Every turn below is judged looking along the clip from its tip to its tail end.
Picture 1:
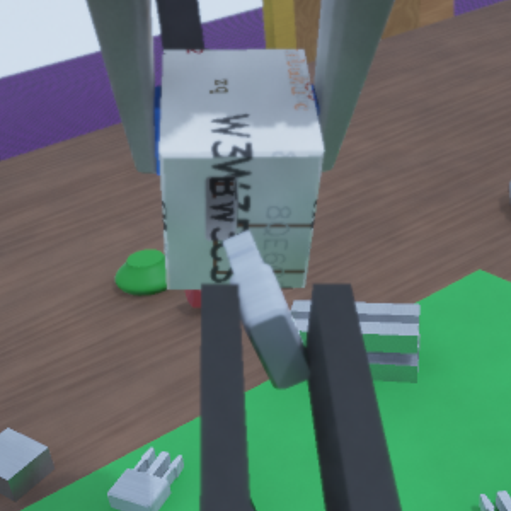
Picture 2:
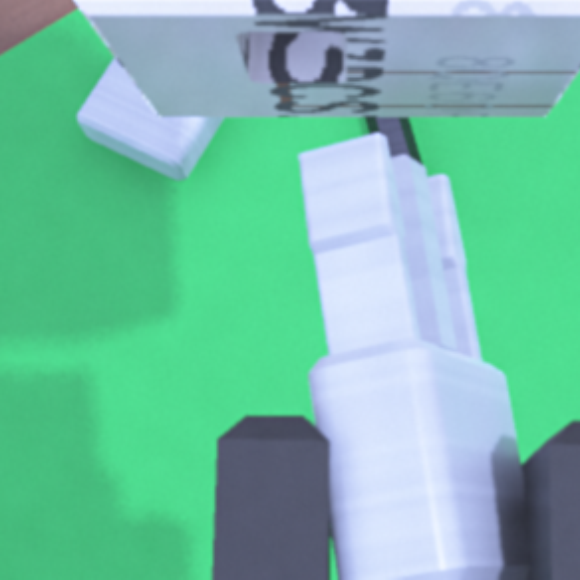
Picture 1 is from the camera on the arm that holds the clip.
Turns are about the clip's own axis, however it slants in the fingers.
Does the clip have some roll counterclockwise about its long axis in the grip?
No
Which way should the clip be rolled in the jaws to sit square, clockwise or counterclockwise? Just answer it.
Counterclockwise
